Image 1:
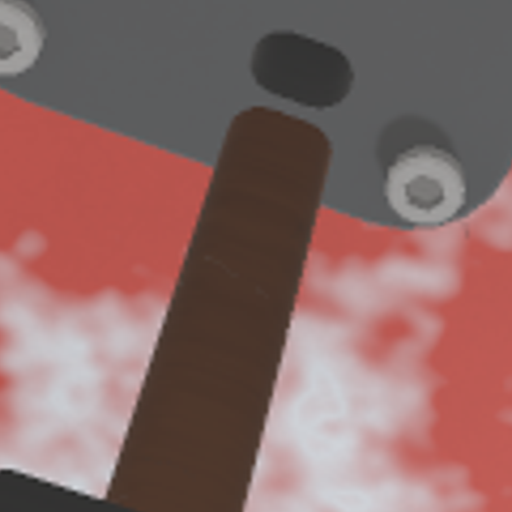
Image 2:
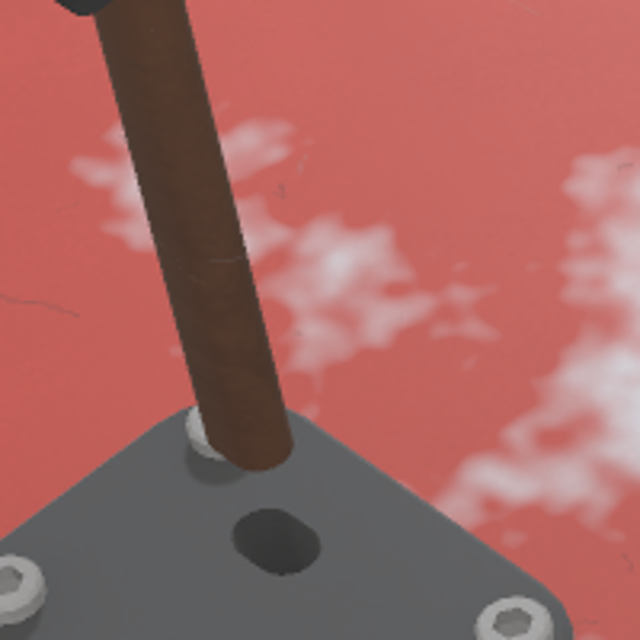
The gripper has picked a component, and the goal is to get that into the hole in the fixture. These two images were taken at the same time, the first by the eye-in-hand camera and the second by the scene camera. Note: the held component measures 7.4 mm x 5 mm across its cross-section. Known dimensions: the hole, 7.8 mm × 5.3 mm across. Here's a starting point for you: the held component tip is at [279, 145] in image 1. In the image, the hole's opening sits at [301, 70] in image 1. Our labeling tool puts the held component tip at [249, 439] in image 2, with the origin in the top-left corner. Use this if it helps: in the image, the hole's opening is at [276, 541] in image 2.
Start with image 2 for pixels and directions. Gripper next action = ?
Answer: It's lined up and straight, so slide it straight in.
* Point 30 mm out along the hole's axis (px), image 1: [238, 286]
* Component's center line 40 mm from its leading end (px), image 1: [177, 494]
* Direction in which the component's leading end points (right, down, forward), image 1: [0.08, -0.50, 0.86]
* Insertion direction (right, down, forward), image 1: [0.08, -0.50, 0.86]
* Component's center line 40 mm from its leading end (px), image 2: [148, 45]
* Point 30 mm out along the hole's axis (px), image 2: [206, 266]
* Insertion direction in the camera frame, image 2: [0.02, 0.61, 0.79]
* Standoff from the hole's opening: 12 mm
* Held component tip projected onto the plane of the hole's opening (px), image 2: [275, 542]
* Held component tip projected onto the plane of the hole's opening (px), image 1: [301, 69]
